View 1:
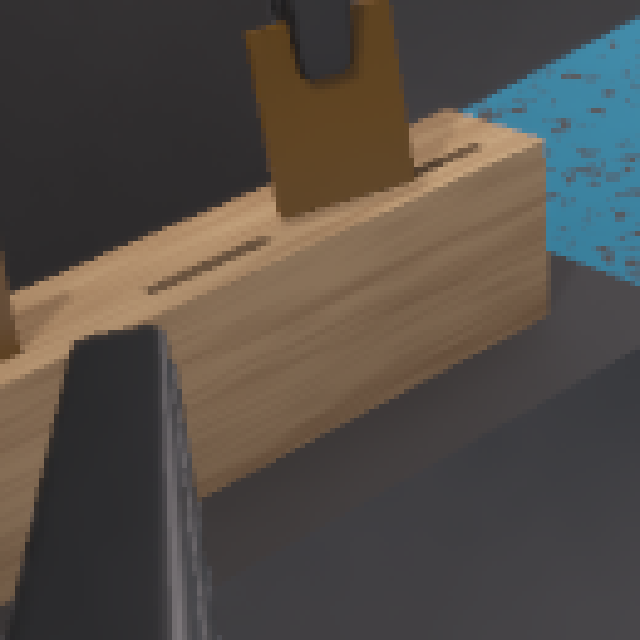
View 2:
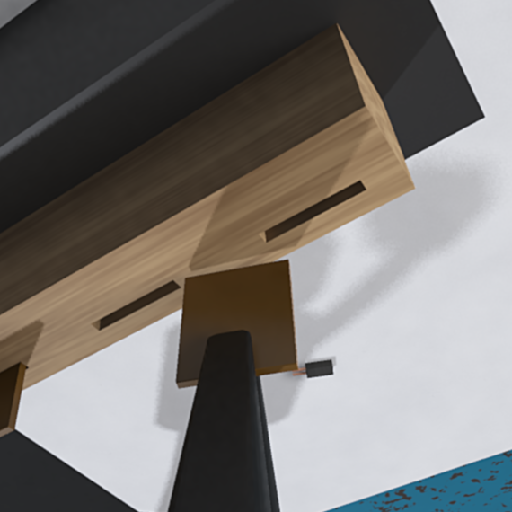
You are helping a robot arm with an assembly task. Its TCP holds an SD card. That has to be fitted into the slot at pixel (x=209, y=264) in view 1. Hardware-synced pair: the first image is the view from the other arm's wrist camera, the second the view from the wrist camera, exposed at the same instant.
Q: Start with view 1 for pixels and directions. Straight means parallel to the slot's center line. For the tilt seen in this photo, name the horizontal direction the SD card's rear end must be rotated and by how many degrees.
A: Right, 4°
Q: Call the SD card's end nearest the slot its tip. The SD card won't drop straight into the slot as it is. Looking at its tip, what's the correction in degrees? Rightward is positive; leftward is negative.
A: -4°
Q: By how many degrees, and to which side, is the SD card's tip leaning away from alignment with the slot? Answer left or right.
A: 4 degrees, right
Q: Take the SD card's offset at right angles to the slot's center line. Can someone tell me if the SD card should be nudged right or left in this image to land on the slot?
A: It should be nudged left.
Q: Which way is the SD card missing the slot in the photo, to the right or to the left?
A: It's missing it to the right.
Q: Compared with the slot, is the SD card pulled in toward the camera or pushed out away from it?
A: Pushed out
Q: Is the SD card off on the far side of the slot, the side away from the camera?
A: Yes
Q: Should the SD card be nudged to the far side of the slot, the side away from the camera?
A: No
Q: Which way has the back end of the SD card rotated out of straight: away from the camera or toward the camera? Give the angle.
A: Away from the camera, 4°
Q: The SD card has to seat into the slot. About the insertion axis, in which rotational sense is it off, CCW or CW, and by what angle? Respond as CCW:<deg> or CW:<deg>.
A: CW:20
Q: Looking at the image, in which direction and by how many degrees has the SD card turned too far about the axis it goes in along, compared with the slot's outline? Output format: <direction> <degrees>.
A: clockwise 20
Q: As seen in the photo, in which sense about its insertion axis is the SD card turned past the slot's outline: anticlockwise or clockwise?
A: clockwise
